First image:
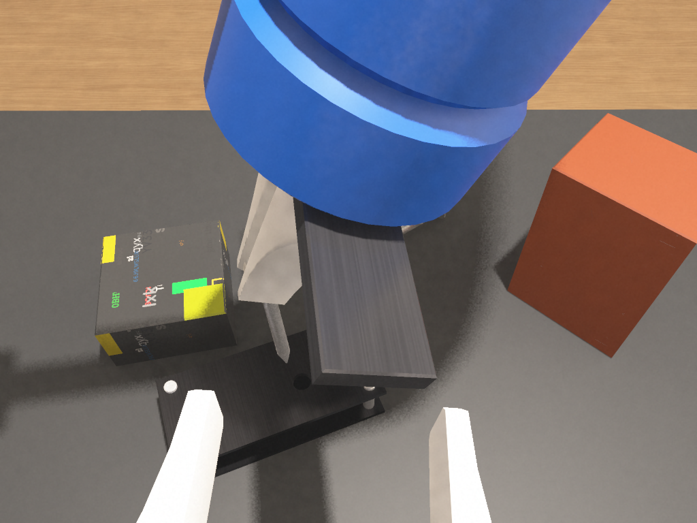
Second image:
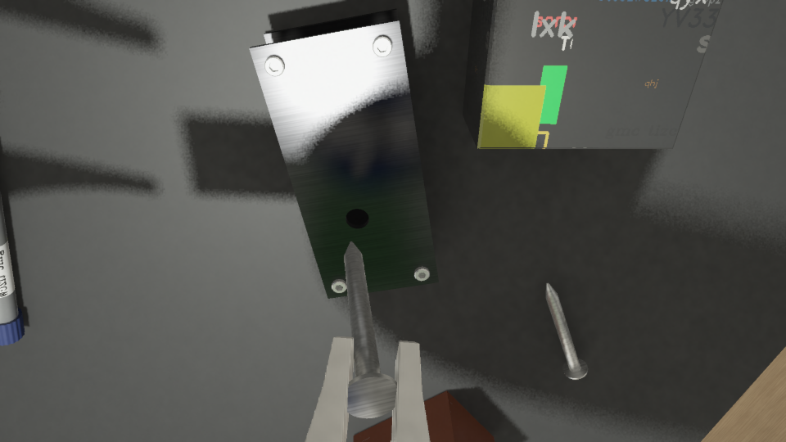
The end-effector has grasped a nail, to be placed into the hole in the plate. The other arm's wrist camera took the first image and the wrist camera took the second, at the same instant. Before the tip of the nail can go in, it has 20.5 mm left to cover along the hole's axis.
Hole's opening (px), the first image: [301, 381]
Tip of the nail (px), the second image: [351, 242]
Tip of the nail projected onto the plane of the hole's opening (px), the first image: [291, 385]
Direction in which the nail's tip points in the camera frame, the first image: [0.08, 0.69, 0.72]
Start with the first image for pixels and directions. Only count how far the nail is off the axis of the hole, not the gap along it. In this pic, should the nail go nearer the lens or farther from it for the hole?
Farther
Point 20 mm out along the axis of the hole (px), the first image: [298, 358]
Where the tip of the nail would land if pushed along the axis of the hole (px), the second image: [354, 206]
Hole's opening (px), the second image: [357, 218]
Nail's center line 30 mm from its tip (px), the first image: [273, 314]
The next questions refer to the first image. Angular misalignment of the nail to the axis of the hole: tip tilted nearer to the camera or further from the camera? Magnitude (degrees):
Nearer, 7 degrees
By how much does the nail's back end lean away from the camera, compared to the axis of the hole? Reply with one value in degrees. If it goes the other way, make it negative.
+7
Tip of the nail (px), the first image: [286, 362]
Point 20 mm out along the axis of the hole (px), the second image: [354, 254]
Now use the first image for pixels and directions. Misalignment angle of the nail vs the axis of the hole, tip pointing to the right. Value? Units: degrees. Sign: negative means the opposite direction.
+2
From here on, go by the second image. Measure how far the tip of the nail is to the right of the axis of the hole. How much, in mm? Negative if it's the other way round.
-1.3
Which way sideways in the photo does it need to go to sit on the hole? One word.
right
